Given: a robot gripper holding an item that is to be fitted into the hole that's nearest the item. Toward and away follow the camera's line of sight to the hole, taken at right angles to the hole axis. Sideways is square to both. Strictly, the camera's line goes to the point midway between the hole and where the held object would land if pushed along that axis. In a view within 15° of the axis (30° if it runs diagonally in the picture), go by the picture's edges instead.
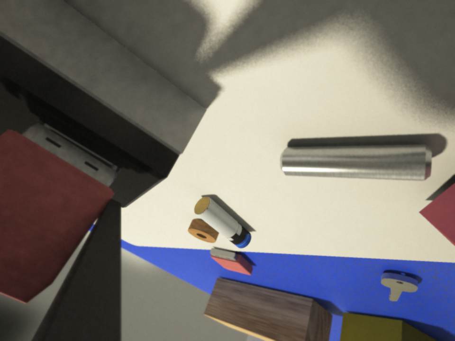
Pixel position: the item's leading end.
(77, 151)
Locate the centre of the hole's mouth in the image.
(80, 148)
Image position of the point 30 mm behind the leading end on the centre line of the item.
(7, 229)
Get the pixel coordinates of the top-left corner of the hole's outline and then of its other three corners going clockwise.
(37, 118), (120, 168), (117, 173), (38, 126)
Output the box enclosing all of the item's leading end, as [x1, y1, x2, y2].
[33, 119, 119, 178]
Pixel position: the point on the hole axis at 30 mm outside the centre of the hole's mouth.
(18, 224)
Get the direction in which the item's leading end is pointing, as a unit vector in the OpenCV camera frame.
[0.30, -0.74, 0.60]
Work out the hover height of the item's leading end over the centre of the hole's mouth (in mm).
2.9 mm
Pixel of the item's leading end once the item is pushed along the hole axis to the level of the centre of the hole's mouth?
(83, 144)
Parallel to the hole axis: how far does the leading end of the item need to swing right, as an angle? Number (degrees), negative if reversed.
-2.6
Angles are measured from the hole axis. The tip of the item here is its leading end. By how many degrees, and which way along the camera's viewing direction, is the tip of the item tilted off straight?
7.0° away from the camera
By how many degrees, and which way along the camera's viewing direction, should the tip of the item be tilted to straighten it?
7.0° toward the camera
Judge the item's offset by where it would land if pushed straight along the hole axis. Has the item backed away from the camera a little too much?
No
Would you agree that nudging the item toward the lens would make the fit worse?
Yes
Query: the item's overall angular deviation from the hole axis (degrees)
7.5°
